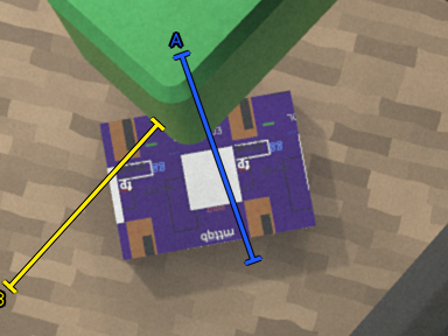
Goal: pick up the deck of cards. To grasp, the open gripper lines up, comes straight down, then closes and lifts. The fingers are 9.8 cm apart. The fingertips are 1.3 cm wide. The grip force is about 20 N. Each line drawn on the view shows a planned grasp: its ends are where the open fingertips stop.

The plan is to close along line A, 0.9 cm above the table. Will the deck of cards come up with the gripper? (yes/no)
yes
